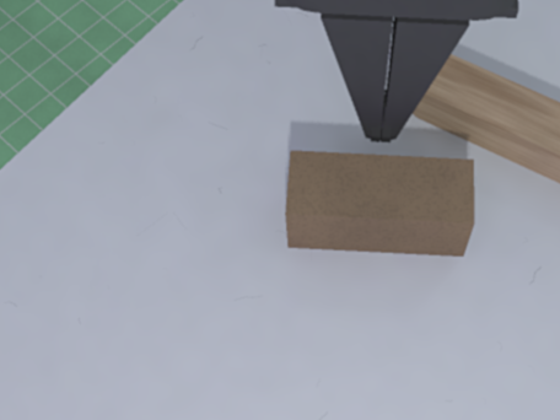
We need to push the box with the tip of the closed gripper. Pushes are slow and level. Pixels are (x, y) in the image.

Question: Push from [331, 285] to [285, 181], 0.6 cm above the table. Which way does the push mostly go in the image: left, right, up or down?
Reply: up

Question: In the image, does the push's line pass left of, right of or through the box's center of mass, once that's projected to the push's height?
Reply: Left of it

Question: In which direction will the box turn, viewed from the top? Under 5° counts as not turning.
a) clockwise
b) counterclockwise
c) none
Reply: a
